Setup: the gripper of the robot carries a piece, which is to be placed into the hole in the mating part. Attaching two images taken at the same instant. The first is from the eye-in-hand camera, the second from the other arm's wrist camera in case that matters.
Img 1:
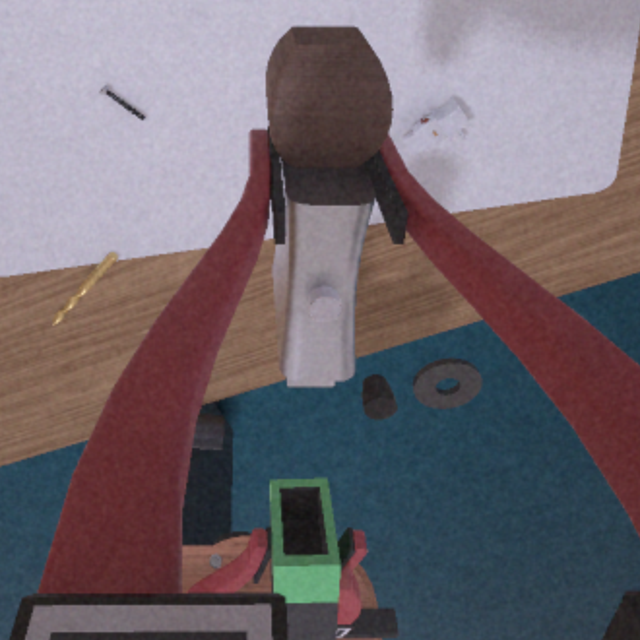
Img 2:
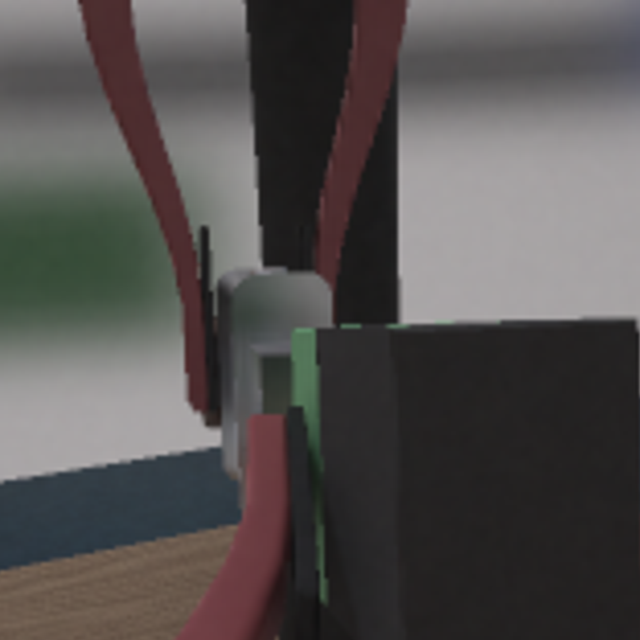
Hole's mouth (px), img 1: [302, 519]
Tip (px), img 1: [306, 357]
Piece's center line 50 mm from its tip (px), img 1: [320, 153]
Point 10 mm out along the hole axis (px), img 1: [303, 491]
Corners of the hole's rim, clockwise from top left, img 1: [279, 487], [319, 486], [328, 554], [283, 555]
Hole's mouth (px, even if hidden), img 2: [378, 448]
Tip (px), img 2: [297, 414]
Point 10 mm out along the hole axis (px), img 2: [357, 439]
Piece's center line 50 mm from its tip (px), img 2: [260, 376]
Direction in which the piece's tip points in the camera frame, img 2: [0.10, 0.16, -0.98]
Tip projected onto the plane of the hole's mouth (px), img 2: [379, 450]
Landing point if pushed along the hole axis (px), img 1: [303, 518]
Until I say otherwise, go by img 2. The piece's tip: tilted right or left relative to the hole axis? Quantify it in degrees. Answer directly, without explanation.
Left, 1°
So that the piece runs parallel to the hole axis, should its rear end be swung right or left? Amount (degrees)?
Left, 1°
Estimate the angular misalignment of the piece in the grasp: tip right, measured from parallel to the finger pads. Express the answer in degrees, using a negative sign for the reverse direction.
0
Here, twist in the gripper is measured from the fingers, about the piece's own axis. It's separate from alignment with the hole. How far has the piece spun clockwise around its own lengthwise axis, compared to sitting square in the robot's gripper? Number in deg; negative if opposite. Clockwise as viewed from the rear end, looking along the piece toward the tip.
0
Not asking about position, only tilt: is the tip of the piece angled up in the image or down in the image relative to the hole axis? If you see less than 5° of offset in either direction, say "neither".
neither
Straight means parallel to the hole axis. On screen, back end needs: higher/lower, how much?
Lower, 4°
